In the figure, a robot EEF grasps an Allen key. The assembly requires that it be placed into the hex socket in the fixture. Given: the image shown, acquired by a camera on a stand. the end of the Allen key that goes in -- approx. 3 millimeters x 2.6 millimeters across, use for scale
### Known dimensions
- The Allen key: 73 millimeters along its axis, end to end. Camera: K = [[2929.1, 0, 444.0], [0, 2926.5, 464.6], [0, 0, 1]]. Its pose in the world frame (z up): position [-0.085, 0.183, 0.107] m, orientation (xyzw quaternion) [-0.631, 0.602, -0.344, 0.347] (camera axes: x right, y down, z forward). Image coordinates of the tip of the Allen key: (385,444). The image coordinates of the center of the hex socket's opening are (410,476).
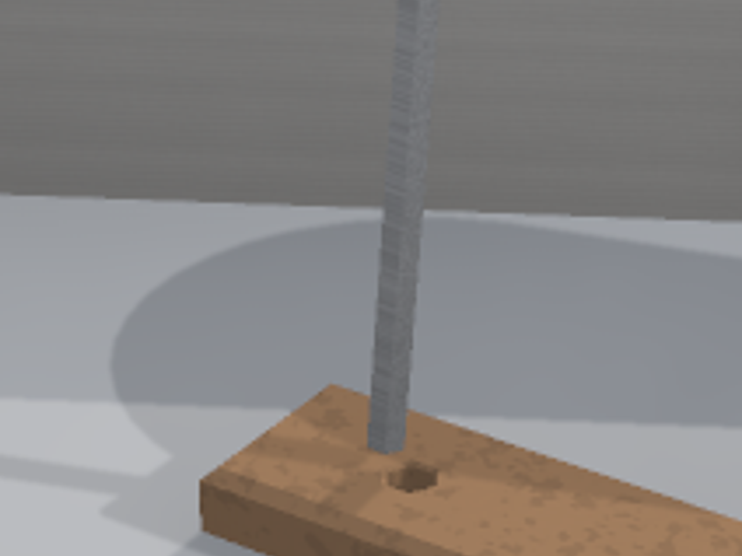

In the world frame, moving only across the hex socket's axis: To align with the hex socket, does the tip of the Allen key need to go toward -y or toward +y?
-y
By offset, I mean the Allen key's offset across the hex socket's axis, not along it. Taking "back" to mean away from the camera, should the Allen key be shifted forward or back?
forward
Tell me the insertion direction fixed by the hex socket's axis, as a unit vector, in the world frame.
[0.00, 0.00, -1.00]
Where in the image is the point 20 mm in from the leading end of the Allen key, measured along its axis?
(404,193)
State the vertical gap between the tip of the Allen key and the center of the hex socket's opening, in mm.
2
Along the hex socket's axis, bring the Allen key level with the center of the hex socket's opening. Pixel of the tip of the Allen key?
(385,463)
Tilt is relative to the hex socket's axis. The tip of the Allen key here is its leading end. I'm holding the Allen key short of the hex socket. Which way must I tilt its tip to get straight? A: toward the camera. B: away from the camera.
A
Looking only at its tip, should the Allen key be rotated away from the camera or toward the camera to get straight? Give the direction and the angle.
Toward the camera, 2°
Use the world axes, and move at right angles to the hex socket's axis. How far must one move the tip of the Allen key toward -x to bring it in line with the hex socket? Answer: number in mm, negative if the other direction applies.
+2
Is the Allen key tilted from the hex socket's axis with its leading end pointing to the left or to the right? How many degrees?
3° left
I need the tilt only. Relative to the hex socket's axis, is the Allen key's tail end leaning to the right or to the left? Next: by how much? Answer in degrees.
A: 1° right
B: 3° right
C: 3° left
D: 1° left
B
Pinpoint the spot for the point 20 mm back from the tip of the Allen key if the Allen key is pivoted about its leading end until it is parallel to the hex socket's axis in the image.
(387,187)
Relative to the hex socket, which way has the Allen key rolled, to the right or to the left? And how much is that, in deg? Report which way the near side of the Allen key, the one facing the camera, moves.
Hard to tell from this view: somewhere between 14° left and 23° right. I'd look again from closer, or from another side.
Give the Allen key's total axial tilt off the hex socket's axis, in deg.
4
